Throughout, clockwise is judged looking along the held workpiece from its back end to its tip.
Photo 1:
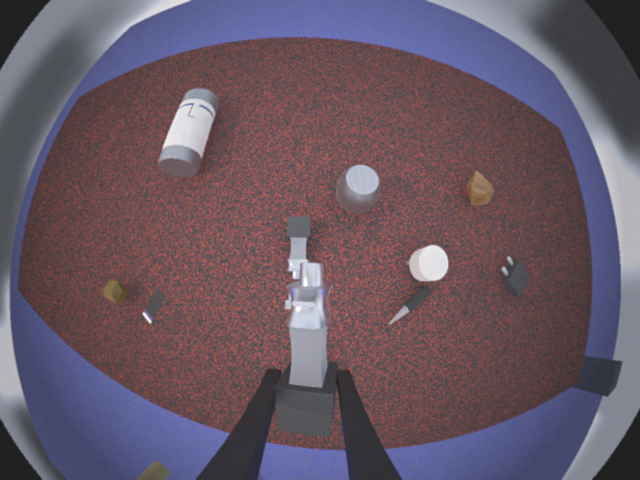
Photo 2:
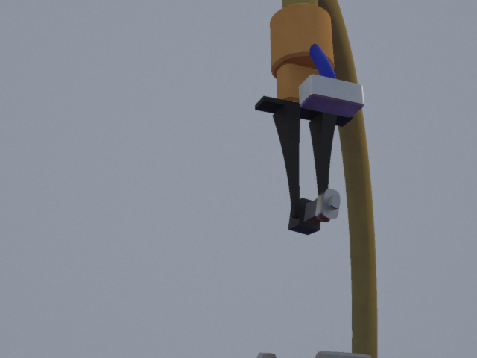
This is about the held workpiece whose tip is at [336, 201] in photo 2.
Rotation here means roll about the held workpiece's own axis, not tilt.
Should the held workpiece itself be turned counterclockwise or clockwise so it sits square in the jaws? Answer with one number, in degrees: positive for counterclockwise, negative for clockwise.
-9
